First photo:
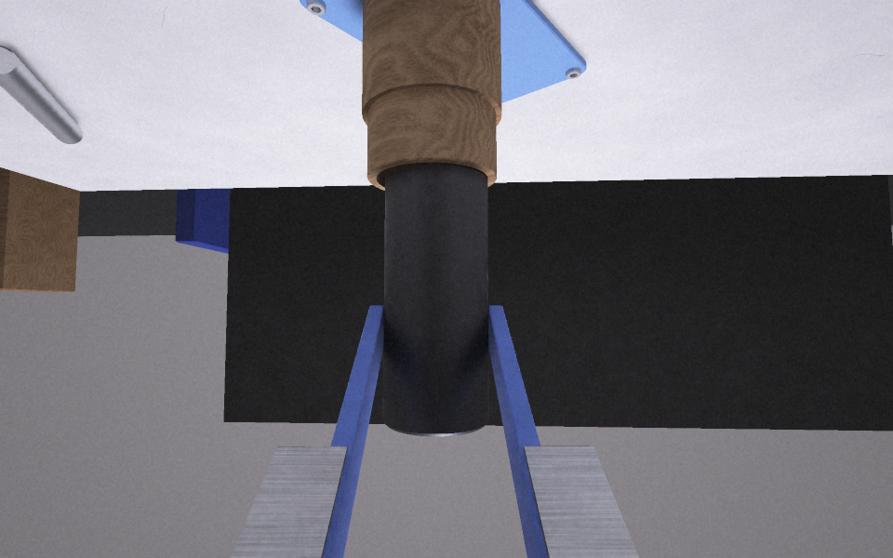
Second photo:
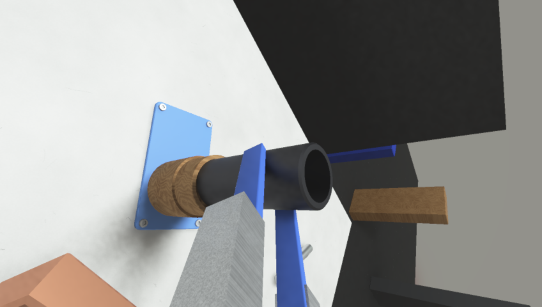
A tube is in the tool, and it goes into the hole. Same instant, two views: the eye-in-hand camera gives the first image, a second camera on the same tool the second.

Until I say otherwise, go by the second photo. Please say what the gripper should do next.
Move the tube 1 mm down in the image. Then push it straight in.
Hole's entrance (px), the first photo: x=432, y=180
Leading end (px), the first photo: x=436, y=181
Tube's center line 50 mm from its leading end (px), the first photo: x=436, y=320
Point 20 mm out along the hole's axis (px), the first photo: x=432, y=235
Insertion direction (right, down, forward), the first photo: [0.00, -1.00, 0.06]
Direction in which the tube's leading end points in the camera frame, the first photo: [0.00, -1.00, 0.06]
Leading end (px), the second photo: x=218, y=183
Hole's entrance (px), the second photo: x=218, y=184
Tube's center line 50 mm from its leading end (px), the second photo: x=268, y=179
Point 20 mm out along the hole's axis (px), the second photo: x=236, y=183
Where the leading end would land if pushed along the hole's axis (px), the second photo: x=217, y=183
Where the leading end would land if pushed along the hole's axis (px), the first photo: x=436, y=181
